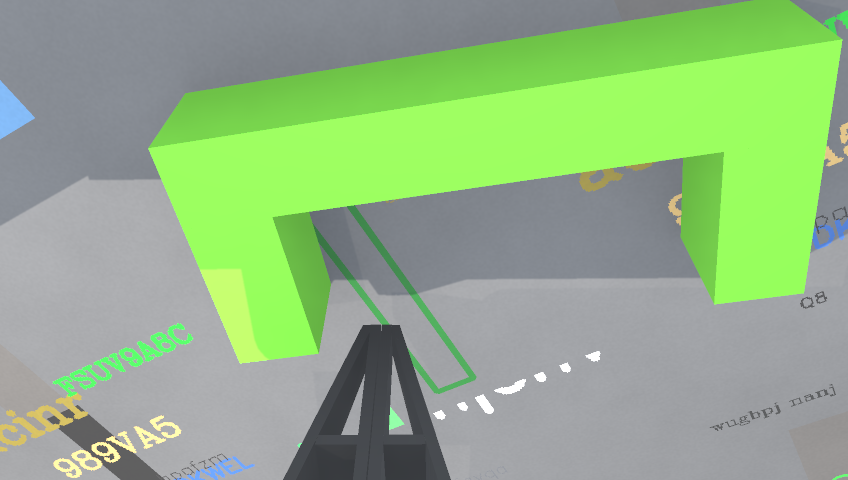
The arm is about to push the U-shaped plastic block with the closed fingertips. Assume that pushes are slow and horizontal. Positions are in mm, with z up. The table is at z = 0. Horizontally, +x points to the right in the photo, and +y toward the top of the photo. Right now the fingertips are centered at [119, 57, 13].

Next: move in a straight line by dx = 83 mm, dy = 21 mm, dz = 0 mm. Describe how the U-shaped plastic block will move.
It slides, and turns counterclockwise by about 15° (seen from above).
